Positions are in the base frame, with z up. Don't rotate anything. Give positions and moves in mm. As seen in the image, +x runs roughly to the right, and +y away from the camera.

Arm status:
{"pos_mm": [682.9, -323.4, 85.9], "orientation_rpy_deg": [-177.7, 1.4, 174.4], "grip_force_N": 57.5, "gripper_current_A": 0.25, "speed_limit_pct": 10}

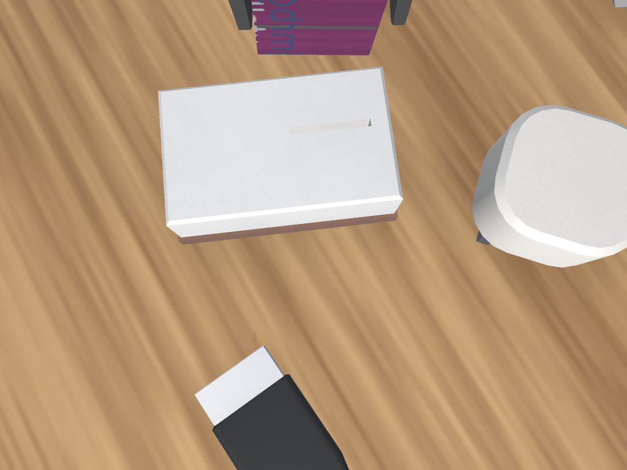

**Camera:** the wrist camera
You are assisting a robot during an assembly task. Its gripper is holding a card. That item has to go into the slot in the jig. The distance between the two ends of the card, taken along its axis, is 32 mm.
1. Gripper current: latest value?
0.25 A
